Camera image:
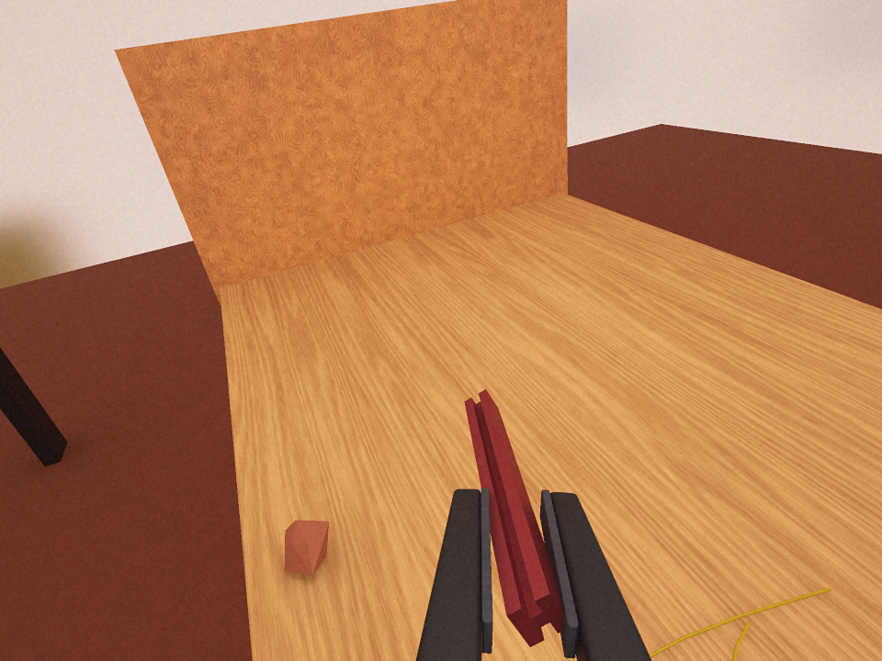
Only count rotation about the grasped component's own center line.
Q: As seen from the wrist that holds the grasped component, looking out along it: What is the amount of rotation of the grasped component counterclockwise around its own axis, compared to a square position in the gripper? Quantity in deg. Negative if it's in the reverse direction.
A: 31

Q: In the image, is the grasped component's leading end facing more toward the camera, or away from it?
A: Away

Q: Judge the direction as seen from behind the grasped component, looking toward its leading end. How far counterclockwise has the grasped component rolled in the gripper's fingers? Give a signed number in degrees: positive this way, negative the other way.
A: 31
